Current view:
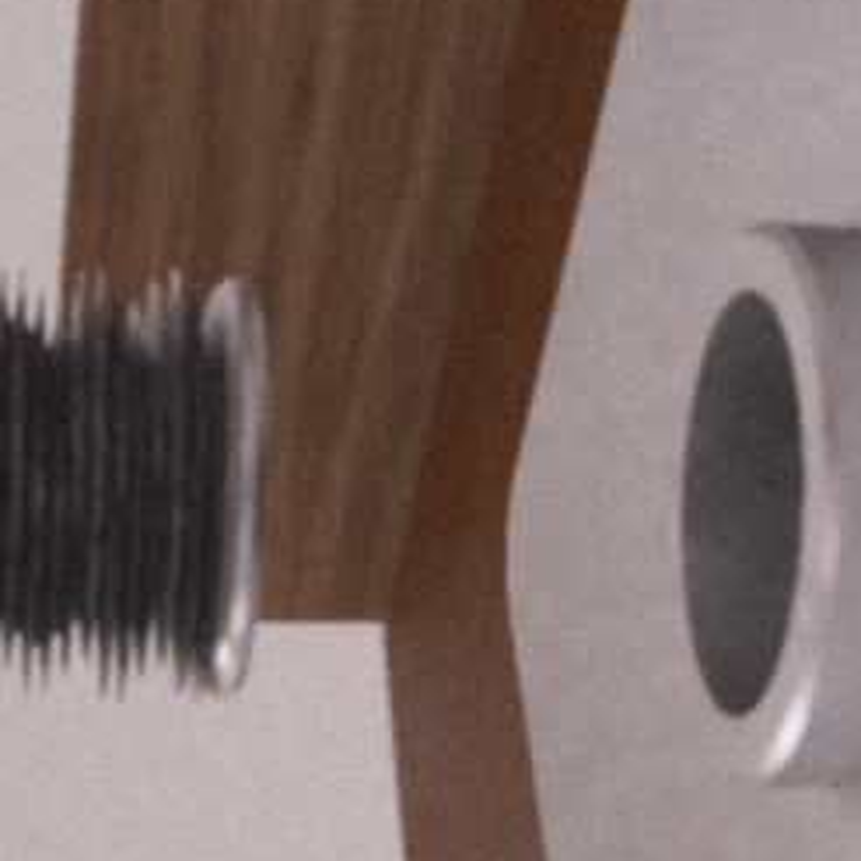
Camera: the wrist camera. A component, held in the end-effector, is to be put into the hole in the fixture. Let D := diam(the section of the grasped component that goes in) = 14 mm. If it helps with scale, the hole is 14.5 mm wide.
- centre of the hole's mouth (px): [738, 503]
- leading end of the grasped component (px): [245, 489]
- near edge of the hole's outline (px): [804, 505]
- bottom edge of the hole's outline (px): [731, 717]
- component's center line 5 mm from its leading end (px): [75, 484]
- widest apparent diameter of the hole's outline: 429 px
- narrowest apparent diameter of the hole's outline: 121 px
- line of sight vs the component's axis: 85 degrees
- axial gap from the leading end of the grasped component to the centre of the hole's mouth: 0.0155 m
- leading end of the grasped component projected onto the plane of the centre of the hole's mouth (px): [717, 503]
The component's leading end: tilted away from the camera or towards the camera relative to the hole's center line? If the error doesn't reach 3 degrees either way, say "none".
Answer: none
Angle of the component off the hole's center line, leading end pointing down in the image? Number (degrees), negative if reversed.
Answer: 0
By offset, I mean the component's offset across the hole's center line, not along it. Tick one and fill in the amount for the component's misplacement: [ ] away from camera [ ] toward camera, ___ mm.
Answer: Away from camera, 2.5 mm
